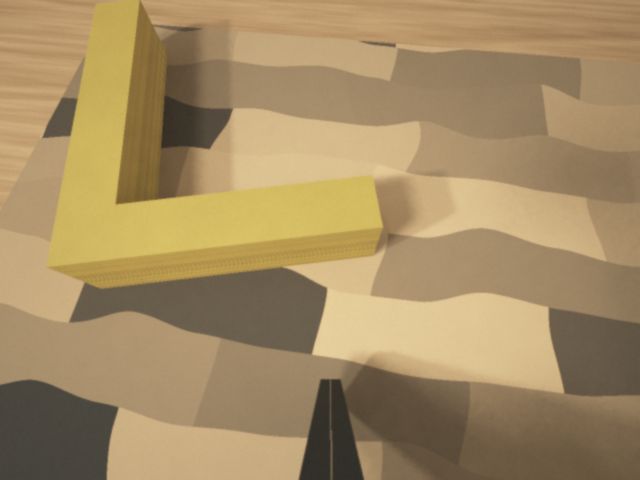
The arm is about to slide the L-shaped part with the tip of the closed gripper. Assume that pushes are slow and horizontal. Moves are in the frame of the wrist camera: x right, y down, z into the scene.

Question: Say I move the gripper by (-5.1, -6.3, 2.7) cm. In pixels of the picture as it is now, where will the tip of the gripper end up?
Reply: (212, 220)

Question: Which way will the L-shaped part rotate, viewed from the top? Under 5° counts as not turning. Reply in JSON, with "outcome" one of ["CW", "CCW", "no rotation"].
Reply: {"outcome": "no rotation"}
